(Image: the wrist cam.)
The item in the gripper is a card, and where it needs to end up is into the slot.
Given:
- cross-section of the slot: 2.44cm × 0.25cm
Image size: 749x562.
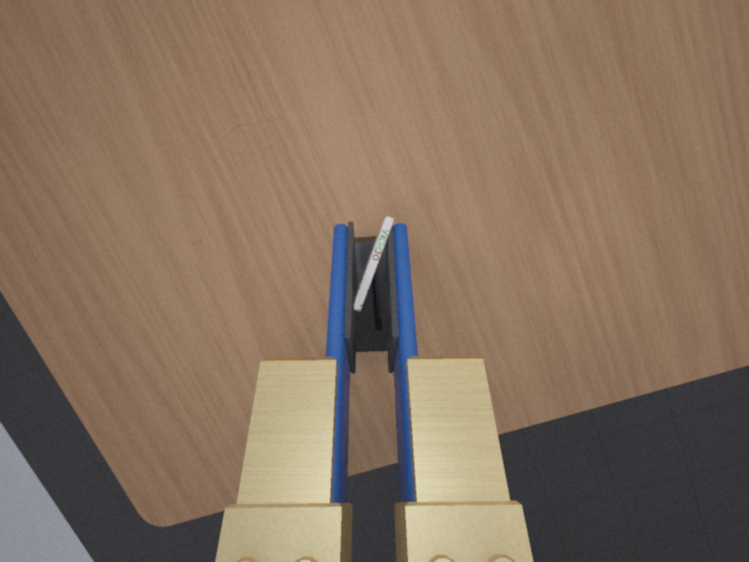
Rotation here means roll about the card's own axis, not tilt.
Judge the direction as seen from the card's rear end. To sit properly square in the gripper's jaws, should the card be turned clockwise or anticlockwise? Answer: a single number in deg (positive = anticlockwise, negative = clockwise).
+20.8

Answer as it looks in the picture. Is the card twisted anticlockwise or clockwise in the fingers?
clockwise
